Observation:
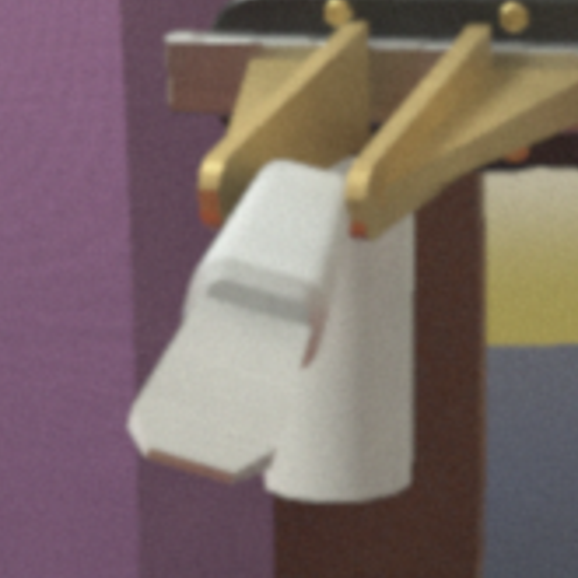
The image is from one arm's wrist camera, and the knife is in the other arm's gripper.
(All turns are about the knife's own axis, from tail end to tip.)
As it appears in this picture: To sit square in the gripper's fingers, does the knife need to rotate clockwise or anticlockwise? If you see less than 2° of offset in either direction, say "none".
anticlockwise

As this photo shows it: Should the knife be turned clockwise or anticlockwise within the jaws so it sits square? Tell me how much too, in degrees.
anticlockwise, 14°

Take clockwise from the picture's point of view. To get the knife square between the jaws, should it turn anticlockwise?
yes

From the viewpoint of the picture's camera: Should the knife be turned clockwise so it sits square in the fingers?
no
